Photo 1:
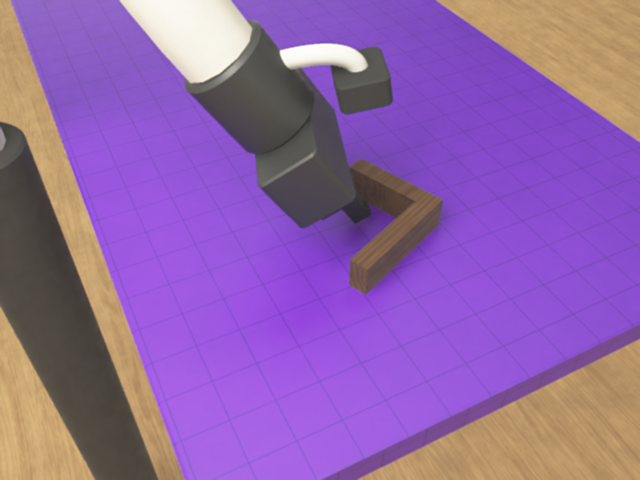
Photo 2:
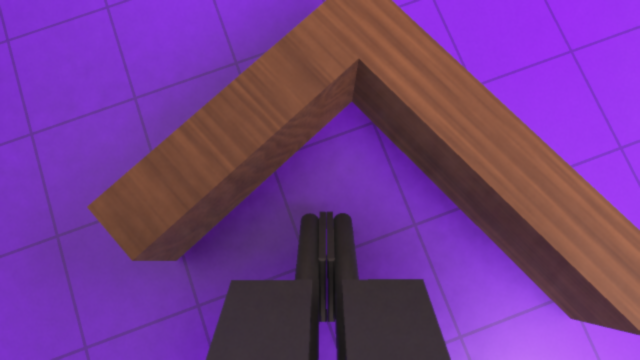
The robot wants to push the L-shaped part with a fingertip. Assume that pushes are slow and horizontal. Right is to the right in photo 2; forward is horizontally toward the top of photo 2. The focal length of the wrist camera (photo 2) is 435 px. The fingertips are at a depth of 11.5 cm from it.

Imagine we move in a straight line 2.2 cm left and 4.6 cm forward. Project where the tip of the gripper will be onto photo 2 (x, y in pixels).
(248, 76)

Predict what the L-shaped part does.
It slides, and turns clockwise by about 20° (seen from above).
